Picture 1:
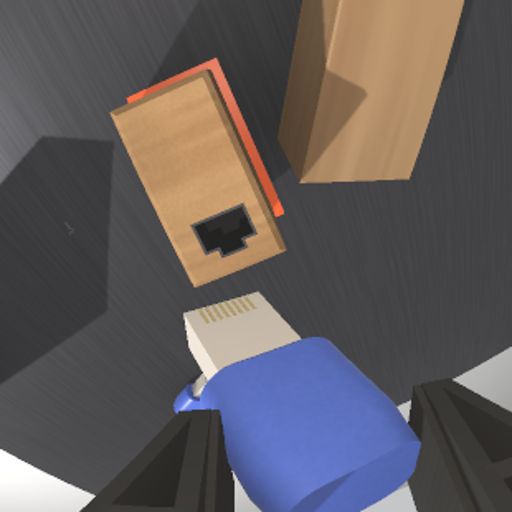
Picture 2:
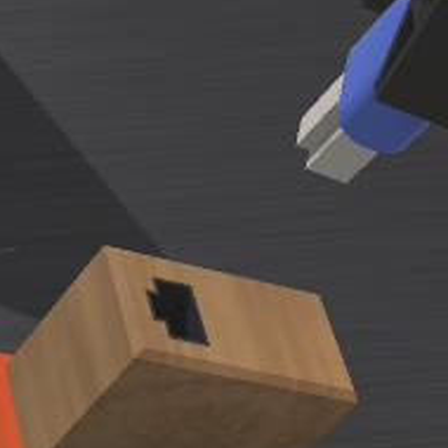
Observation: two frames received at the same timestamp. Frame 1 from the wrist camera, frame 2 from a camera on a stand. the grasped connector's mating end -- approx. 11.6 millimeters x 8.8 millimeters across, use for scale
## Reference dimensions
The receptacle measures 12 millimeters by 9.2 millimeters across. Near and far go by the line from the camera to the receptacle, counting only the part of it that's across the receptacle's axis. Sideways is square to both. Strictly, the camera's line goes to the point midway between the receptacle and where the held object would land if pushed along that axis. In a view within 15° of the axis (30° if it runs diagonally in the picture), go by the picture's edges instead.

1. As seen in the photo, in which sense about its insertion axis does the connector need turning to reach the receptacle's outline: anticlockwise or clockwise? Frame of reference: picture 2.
anticlockwise

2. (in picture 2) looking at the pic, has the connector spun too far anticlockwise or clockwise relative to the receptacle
clockwise

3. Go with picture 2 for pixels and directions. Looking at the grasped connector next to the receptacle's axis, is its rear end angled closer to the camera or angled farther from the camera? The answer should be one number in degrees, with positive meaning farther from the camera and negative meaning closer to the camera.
-23

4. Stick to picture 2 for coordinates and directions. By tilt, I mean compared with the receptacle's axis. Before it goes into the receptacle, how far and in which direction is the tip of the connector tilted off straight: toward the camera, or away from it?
23° away from the camera

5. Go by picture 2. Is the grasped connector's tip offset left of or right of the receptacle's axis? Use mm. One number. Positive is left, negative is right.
0.0
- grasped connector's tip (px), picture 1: [223, 319]
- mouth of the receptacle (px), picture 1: [224, 229]
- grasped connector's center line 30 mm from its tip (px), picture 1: [334, 464]
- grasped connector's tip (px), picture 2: [331, 145]
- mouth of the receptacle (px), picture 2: [180, 311]
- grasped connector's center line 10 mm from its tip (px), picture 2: [361, 114]
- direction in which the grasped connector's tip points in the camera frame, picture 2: [-0.20, 0.40, 0.89]
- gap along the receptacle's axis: 42.5 mm
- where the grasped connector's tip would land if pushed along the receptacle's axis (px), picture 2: [180, 311]
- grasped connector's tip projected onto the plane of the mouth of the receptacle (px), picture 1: [224, 229]
